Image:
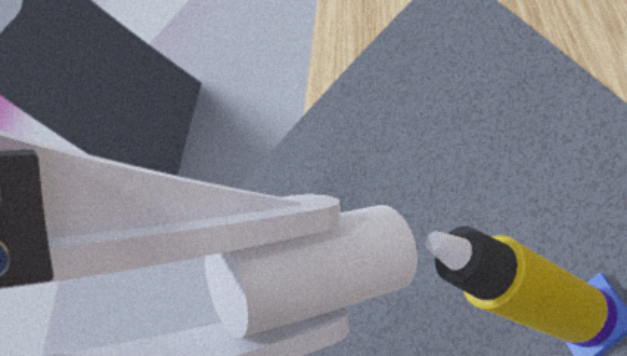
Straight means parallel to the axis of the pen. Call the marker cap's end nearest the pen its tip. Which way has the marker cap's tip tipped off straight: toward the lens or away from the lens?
Away from the lens, by 6°.
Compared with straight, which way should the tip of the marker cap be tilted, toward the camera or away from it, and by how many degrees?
Toward the camera, 6°
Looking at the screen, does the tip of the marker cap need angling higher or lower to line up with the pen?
Lower
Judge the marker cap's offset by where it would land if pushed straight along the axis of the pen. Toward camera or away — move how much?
5.4 mm toward the camera.
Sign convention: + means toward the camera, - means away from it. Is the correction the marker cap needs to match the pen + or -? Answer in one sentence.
The correction is +.
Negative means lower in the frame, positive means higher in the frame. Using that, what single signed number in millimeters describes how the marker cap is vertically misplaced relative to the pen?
-5.5 mm
